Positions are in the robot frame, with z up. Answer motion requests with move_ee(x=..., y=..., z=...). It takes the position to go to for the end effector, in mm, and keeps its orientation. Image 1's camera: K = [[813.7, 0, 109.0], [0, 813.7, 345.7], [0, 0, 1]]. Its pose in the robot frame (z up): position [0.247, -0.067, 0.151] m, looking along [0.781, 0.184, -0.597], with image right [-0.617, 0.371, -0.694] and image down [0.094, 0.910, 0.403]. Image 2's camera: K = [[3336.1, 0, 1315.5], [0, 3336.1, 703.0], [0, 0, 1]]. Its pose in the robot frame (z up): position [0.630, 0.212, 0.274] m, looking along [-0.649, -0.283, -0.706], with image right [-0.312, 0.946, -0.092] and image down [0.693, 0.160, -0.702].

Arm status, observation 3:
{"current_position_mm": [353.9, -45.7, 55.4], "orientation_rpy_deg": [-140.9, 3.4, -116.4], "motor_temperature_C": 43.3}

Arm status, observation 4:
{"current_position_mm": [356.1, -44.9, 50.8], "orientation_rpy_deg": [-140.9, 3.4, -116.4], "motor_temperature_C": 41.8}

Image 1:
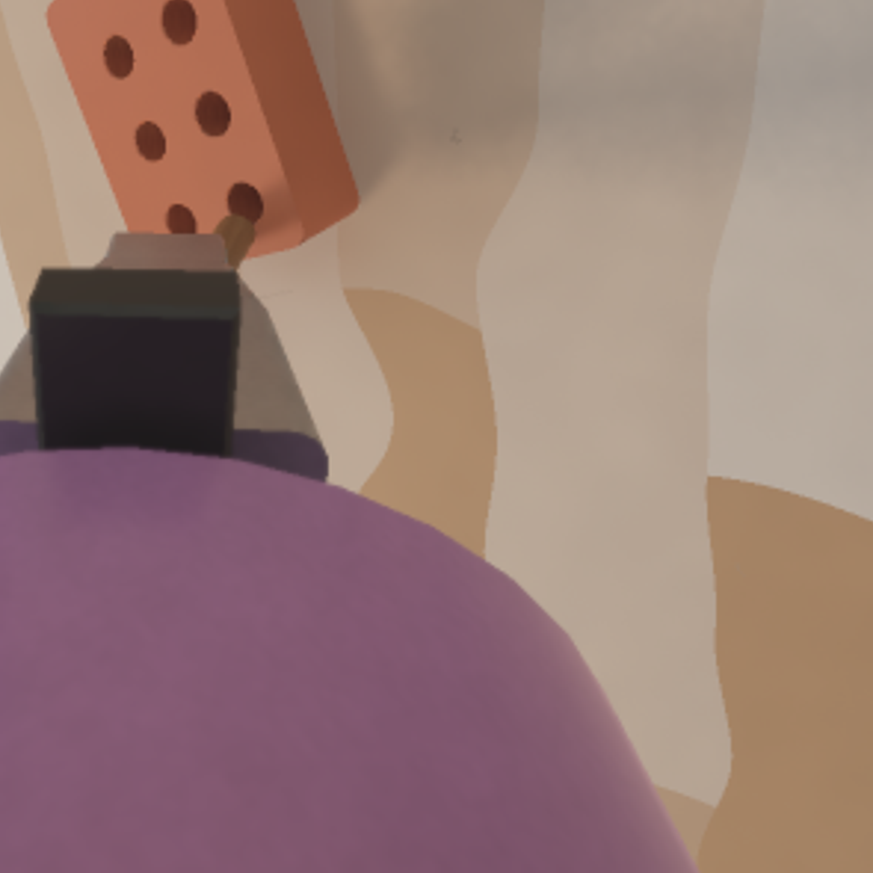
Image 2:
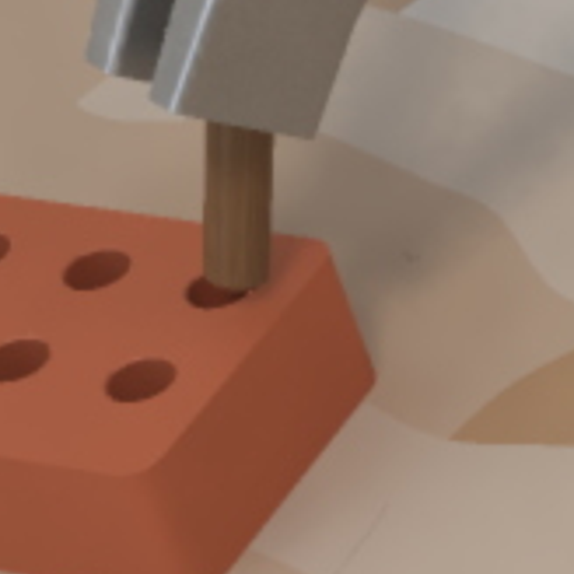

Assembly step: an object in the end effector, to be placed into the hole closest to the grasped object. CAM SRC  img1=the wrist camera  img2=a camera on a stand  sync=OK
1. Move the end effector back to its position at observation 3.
move_ee(x=353.9, y=-45.7, z=55.4)
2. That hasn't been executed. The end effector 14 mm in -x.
move_ee(x=342.1, y=-44.9, z=50.8)
